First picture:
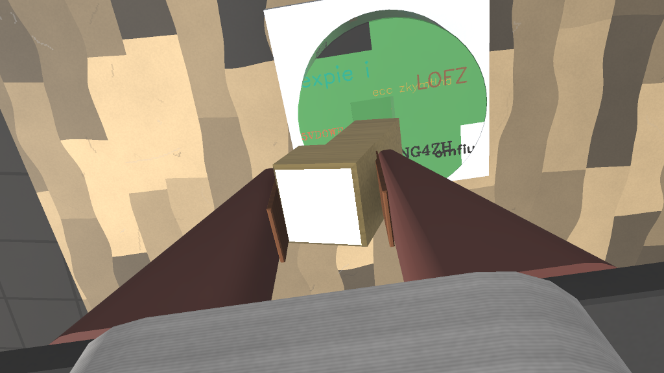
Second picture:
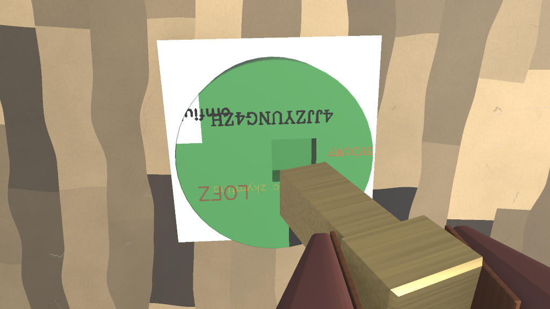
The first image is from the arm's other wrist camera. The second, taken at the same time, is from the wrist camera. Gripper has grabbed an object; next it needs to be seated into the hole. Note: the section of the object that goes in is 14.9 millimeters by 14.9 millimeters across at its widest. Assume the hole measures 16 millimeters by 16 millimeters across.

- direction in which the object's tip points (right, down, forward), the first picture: [0.35, -0.38, 0.86]
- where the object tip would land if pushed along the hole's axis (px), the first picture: (373, 117)
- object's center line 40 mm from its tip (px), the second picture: (384, 270)
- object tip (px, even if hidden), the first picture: (379, 140)
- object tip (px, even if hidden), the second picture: (301, 186)
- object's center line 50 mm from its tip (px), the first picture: (324, 199)
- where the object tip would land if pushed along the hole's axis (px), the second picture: (294, 163)
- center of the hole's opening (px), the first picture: (374, 119)

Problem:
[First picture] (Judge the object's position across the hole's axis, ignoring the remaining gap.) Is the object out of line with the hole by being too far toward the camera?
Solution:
Yes

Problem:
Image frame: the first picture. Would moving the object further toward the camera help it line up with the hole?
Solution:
No
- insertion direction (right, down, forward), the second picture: [-0.04, -0.29, 0.96]
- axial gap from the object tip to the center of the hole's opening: 23.1 mm

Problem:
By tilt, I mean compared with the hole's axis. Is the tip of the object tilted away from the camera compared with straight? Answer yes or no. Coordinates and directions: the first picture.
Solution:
yes

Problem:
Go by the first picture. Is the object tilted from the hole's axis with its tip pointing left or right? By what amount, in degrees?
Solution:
right, 19.1°
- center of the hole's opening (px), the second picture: (294, 160)
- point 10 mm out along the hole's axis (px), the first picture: (376, 128)
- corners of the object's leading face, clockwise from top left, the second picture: (281, 171), (320, 163), (319, 200), (281, 209)

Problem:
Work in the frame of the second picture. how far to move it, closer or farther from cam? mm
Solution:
closer, 1.0 mm

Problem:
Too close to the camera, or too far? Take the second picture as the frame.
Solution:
Too far.
